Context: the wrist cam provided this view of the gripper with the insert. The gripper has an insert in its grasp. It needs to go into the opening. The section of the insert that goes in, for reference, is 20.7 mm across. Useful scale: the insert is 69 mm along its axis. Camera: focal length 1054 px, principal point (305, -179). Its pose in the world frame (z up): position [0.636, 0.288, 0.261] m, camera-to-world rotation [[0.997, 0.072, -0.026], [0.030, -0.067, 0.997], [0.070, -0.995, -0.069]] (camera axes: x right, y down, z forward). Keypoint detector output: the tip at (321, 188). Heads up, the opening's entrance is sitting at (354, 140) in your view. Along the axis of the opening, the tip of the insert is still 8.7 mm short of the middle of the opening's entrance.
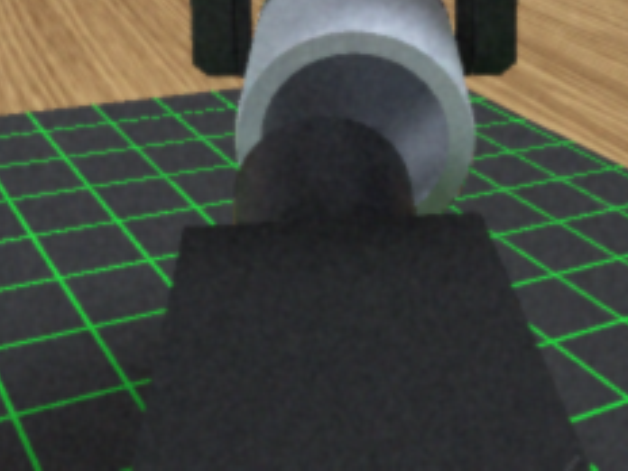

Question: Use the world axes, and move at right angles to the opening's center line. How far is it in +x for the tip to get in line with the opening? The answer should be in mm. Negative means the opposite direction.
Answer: 4
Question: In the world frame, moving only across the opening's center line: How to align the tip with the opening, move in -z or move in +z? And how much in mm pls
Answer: +z, 2 mm
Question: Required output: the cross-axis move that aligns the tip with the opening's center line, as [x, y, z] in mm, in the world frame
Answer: [3.8, -0.2, 1.6]
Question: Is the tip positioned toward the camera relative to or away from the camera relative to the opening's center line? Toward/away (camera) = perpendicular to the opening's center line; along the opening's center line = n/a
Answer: away
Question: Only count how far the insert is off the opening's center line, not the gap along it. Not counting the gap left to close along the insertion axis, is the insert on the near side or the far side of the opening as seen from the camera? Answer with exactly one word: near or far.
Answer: far
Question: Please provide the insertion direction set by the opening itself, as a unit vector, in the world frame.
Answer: [0.00, 0.99, 0.14]
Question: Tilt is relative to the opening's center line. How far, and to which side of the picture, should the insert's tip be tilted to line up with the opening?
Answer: 4.6° to the right
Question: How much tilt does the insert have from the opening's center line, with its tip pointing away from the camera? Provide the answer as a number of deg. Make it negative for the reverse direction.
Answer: -4.8
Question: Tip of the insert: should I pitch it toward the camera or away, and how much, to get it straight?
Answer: Away, 4.8°
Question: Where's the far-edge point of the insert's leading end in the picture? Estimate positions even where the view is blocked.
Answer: (320, 258)
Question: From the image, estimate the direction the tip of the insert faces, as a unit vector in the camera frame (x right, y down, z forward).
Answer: [-0.04, -0.29, 0.96]
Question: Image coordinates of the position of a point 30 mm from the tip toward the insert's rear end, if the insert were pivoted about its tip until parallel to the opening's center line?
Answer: (313, 373)
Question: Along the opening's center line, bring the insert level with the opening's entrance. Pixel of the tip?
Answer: (323, 150)
